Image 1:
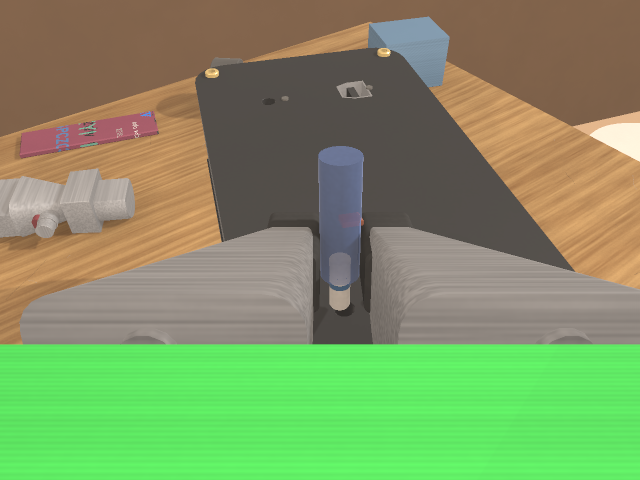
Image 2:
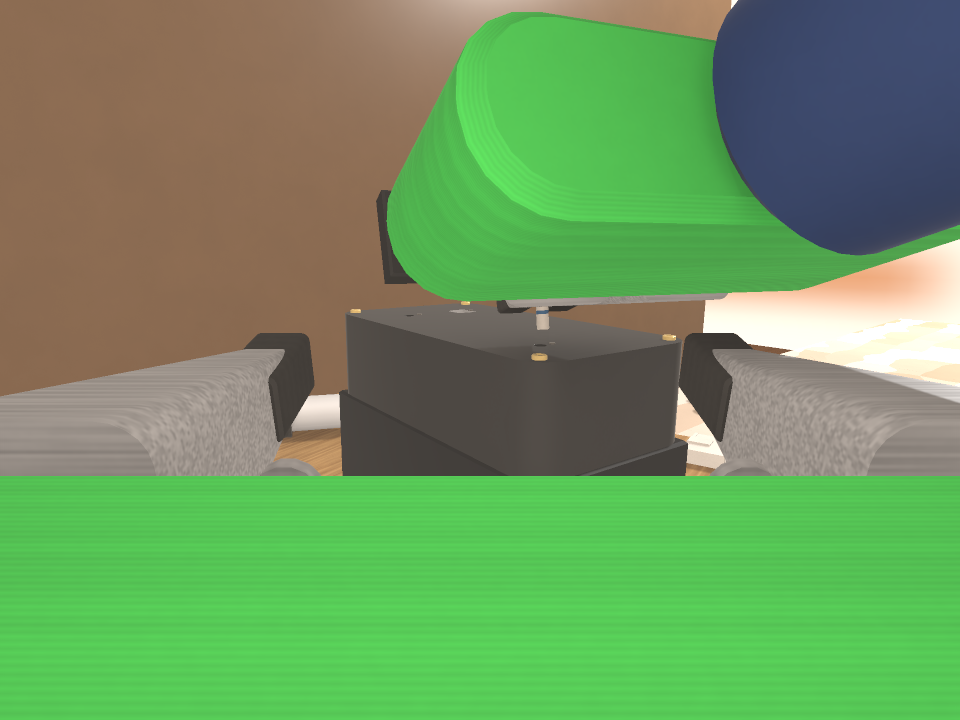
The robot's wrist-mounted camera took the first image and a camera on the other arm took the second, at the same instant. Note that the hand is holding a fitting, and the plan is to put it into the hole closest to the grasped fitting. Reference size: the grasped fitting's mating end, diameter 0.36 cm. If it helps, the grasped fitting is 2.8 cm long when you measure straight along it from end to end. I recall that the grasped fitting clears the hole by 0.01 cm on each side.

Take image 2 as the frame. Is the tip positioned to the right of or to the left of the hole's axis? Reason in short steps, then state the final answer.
Tip at (543, 329), hole at (540, 345)
Gap along the axis ≈ 5.3 mm
Pushed straight in, it lands at (542, 347)
Its miss has a component of 2.5 px to the right
Scale that way ≈ 3.44 px/mm
Offset = 2.5 / 3.44 = 0.7 mm
=> Right
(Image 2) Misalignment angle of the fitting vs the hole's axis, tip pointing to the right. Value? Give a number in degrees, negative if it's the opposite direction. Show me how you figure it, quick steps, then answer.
Tip at (543, 329)
10 mm back along its center line: (541, 294)
If it were straight, that would be at (544, 294)
The difference has a component of 3.0 px to the left
At about 3.52 px/mm, that's 3.0 / 3.52 = 0.9 mm
Its top leans asin(0.9 / 10) = 5° that way, so its tip points to the right
=> +5
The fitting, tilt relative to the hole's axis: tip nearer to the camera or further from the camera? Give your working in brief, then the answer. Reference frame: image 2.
If it were straight, the fitting would be seen about 81° from end-on
It's seen about 89° from end-on
Its top leans 89 - 81 = 8° further from the camera, so its tip points nearer to the camera
=> Nearer
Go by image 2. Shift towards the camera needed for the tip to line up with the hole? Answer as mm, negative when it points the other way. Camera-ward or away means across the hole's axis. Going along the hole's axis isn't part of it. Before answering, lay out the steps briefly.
Image 2: tip at (543, 329), hole at (540, 345)
Image 1: tip at (339, 304), hole at (344, 308)
Let g be the gap along the axis, d the offset away from image 2's camera, and s the offset to the right in image 2
s ≈ 0.7 mm
In image 2 it looks 4.6 mm out along the axis: 0.98 g + 0.18 d = 4.6
In image 1 it looks 0.6 mm out along the axis: 0.63 g + 0.7 d - 0.32 s = 0.6
Solving: g = 5.4 mm, d = -3.7 mm
=> -3.7
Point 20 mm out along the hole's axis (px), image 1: (347, 228)
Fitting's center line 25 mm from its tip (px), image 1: (340, 176)
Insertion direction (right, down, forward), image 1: [0.00, 0.72, 0.69]
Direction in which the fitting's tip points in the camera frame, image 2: [0.06, 1.00, 0.06]
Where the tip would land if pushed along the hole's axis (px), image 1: (339, 323)
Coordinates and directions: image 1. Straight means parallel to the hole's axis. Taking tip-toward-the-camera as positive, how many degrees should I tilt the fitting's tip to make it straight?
-9 degrees
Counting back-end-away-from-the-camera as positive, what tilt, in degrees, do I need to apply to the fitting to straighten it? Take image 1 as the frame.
-9 degrees
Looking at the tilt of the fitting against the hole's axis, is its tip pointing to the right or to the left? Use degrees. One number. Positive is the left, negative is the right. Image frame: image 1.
-1
